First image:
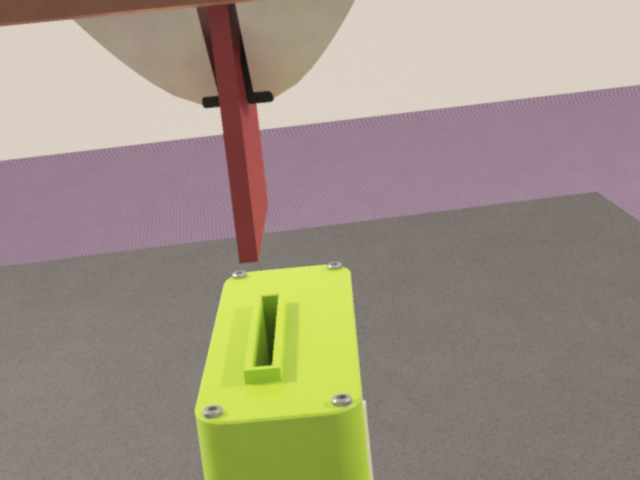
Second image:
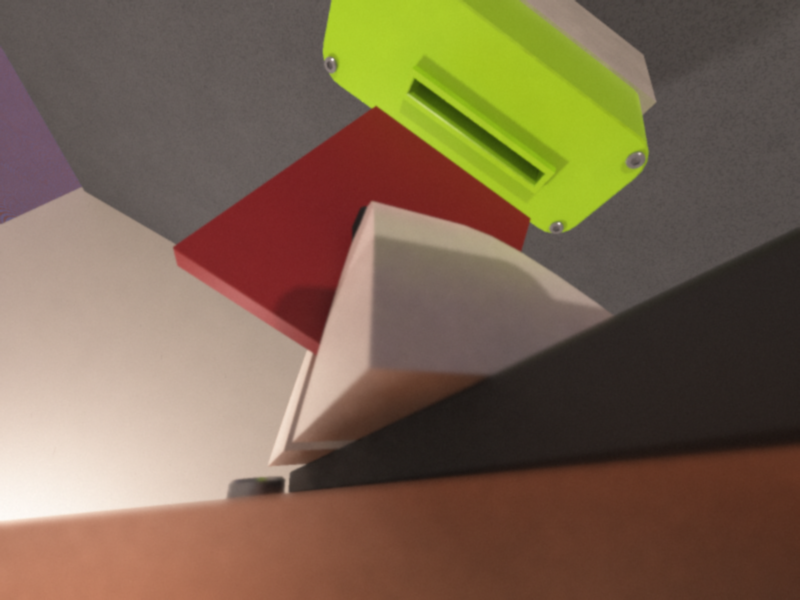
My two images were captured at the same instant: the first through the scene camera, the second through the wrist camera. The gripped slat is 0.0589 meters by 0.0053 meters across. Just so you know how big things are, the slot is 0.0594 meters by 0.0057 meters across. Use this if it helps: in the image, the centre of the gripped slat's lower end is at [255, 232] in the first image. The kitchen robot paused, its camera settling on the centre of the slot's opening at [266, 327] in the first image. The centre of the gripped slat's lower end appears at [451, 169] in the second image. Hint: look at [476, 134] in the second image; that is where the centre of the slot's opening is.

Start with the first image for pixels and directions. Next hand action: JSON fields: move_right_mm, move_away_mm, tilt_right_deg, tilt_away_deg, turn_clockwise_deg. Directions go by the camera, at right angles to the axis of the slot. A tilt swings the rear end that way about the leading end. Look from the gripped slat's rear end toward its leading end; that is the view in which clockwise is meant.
{"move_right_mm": 0.0, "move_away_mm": 0.0, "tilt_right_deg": 0, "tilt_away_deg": 0, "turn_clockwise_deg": 0}
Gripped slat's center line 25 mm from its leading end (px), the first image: [245, 151]
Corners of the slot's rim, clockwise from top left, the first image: [261, 295], [278, 293], [272, 364], [252, 366]
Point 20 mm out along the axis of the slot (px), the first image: [259, 266]
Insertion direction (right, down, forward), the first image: [0.10, 0.95, 0.29]
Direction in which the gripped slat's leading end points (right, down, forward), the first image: [0.10, 0.95, 0.29]
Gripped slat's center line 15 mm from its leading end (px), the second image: [435, 192]
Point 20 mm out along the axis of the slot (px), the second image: [461, 155]
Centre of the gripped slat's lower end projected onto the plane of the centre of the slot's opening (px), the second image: [476, 134]
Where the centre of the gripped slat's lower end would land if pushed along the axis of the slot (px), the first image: [266, 327]
